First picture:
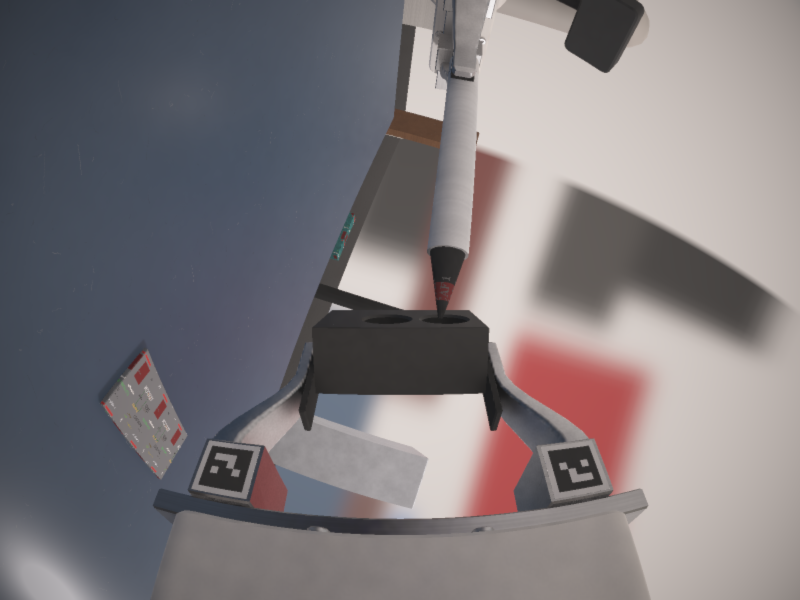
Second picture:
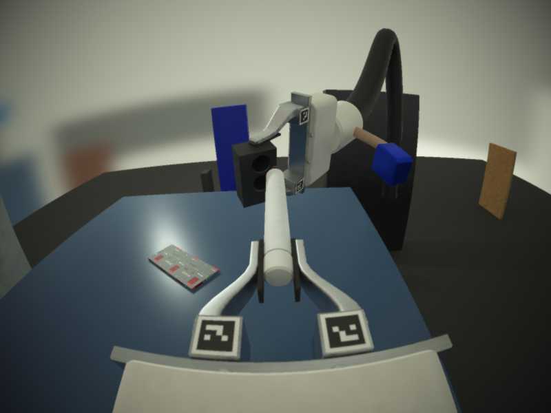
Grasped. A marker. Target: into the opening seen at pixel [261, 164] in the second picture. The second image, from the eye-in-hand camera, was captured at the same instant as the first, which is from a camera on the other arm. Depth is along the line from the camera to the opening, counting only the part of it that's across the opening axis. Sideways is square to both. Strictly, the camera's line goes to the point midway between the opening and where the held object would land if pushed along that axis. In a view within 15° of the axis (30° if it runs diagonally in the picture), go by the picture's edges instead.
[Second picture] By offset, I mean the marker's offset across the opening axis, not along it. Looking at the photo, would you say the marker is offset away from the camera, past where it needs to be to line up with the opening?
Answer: Yes

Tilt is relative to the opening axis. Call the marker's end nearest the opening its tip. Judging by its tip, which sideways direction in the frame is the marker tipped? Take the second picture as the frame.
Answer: Right

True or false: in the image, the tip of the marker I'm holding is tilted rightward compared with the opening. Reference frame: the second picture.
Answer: True

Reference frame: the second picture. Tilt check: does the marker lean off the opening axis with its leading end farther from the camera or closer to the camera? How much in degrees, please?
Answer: farther, 20°

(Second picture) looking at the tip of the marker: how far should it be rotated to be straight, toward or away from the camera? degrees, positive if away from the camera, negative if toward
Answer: -20°

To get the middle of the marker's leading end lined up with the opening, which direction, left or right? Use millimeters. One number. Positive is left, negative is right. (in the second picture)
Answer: 8.2

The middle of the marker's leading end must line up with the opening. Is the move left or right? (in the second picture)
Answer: left
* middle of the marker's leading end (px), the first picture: (440, 318)
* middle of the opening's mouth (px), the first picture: (444, 318)
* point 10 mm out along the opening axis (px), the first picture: (445, 290)
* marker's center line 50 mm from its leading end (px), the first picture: (454, 185)
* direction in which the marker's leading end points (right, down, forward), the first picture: [-0.14, 0.96, -0.26]
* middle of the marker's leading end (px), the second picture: (274, 165)
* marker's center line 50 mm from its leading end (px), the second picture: (275, 193)
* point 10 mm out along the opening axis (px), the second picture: (265, 170)
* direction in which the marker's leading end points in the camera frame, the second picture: [-0.02, -0.54, 0.84]
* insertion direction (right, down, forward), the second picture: [-0.41, -0.60, 0.69]
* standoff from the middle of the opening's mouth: 2.2 mm
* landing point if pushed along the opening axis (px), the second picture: (273, 164)
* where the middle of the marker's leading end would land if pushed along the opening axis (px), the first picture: (440, 325)

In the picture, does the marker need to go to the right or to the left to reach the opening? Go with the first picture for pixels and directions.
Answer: It needs to go to the right.

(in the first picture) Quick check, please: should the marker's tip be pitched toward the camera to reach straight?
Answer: No
